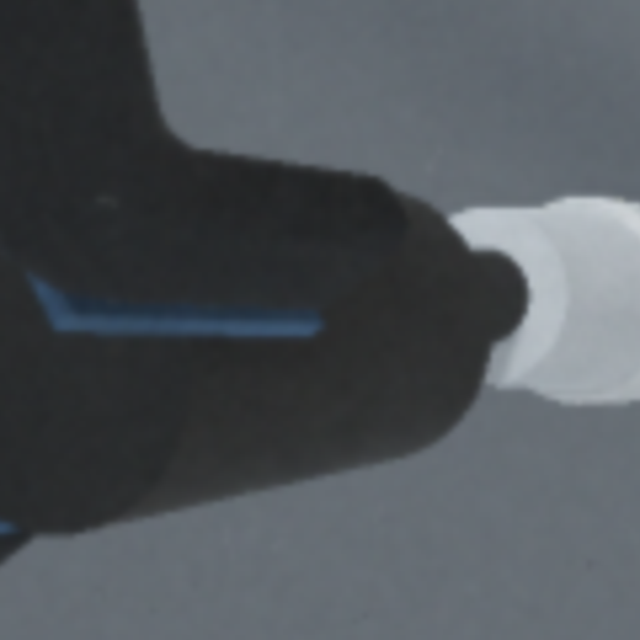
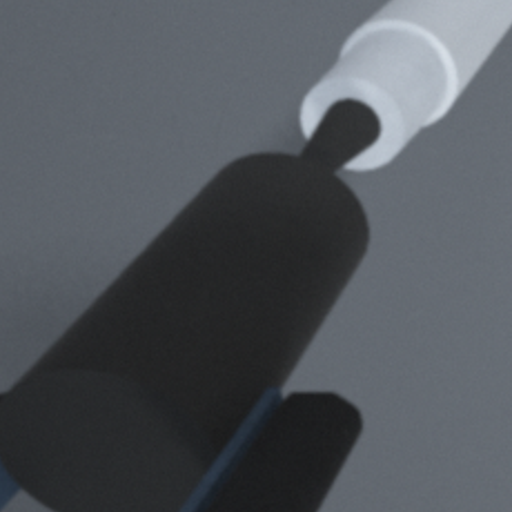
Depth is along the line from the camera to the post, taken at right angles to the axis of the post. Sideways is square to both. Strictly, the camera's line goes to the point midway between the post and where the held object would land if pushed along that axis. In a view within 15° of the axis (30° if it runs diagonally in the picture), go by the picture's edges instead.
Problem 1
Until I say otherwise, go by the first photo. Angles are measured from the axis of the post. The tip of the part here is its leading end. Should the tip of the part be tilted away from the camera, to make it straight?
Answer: No
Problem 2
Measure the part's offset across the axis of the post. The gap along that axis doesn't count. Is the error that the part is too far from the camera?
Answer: No
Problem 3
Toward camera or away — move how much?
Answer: 1.7 mm away from the camera.
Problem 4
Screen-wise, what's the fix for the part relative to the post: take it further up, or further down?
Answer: Take it further up on the screen.
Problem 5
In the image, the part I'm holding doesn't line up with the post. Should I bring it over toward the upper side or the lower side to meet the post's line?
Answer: upper
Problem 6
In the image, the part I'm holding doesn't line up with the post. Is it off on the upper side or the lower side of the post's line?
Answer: lower
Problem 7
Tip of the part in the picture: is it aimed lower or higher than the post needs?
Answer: higher
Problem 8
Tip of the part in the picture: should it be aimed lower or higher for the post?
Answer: lower
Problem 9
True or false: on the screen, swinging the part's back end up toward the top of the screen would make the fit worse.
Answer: False
